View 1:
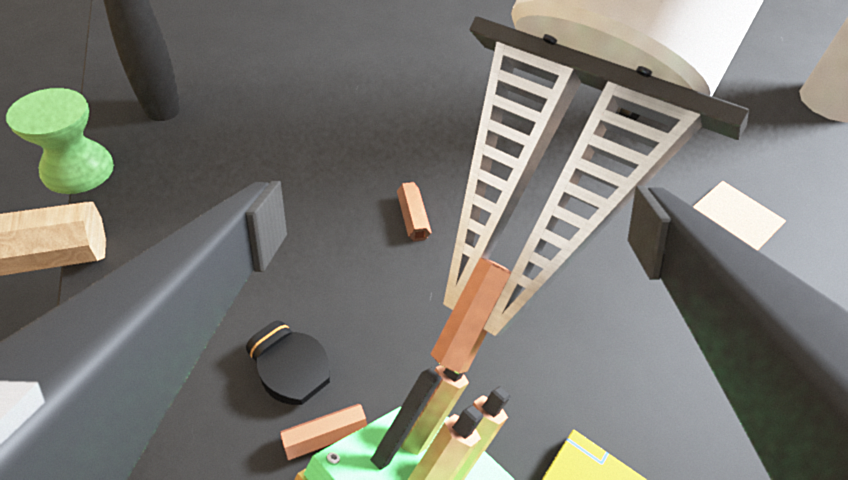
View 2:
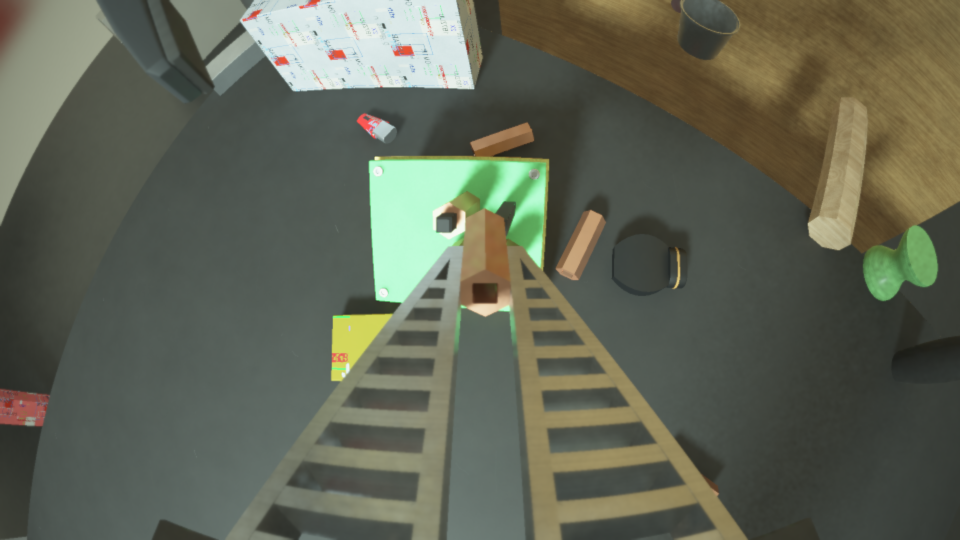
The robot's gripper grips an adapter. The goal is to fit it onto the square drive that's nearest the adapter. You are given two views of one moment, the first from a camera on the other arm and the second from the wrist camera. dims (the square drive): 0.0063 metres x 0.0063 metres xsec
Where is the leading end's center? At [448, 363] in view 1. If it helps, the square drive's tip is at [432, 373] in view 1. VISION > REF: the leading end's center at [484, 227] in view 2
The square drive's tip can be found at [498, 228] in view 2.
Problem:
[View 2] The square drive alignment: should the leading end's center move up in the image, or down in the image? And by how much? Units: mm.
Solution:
down, 2 mm

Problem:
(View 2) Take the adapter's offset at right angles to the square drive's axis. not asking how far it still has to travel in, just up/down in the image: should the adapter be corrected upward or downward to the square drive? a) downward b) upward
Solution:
a

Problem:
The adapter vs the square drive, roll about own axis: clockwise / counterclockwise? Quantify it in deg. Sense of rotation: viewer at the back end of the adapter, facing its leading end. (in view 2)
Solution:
counterclockwise, 0.2°

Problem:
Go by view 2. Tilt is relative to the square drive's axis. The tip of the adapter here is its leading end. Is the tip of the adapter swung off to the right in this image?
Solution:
No.

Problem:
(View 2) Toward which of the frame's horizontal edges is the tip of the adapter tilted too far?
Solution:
Toward the top edge

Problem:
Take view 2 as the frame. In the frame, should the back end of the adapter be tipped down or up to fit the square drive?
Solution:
up
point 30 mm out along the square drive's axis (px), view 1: [470, 311]
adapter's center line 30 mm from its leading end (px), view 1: [485, 290]
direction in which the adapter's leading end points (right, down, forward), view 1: [-0.44, 0.89, 0.10]
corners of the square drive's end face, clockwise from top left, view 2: [491, 220], [505, 221], [505, 235], [491, 234]
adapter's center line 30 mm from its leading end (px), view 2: [485, 273]
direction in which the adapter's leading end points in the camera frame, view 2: [0.00, -0.52, 0.85]
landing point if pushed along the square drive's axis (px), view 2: [488, 222]
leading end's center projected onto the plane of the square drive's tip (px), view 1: [437, 381]
